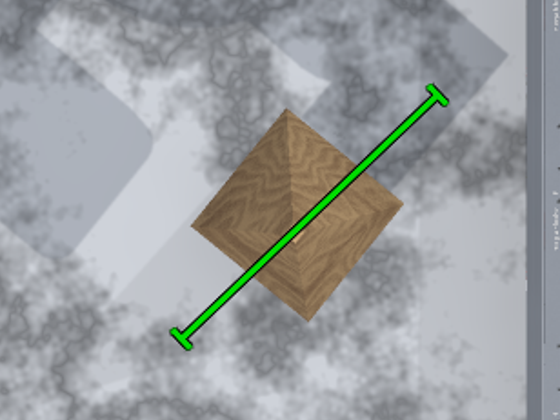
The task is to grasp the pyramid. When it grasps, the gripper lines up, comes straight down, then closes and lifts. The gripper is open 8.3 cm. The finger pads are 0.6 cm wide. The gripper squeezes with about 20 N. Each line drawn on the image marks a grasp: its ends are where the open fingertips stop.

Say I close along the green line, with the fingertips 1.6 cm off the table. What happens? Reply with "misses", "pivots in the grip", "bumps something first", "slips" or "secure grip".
secure grip
